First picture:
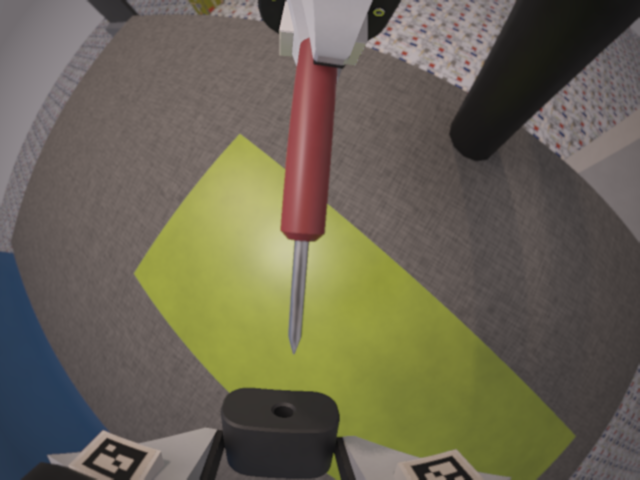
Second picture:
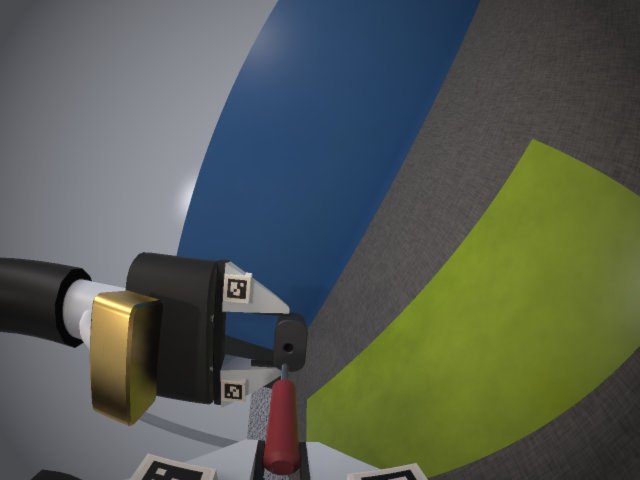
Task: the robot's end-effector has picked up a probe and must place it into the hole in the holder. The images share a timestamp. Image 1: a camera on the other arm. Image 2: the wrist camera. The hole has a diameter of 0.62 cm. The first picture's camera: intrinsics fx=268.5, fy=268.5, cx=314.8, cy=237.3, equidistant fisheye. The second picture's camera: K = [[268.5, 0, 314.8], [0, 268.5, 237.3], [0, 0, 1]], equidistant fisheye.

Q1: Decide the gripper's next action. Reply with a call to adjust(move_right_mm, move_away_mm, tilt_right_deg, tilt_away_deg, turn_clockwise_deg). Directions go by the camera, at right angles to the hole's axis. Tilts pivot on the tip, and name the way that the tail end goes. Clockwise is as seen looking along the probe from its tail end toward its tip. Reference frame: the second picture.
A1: adjust(1.9, -1.8, 1, 0, 0)

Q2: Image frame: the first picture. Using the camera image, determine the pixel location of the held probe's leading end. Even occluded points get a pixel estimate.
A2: [293, 353]

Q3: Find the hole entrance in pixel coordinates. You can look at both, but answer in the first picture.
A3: [283, 409]

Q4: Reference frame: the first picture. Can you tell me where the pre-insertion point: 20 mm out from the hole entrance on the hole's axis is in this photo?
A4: [286, 356]

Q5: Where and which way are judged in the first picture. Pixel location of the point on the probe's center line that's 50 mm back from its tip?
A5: [308, 163]

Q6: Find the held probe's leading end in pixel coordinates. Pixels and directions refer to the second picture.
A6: [285, 363]

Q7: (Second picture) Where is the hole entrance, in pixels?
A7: [288, 348]

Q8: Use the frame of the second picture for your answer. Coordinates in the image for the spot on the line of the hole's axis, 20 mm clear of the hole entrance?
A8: [288, 359]

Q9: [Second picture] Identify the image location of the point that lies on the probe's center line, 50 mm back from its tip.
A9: [283, 407]

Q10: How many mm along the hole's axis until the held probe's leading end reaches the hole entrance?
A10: 22.0 mm

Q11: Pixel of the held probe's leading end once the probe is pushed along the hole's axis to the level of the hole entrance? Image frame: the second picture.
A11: [285, 350]

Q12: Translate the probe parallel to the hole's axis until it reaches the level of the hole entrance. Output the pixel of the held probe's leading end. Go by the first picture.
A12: [290, 413]
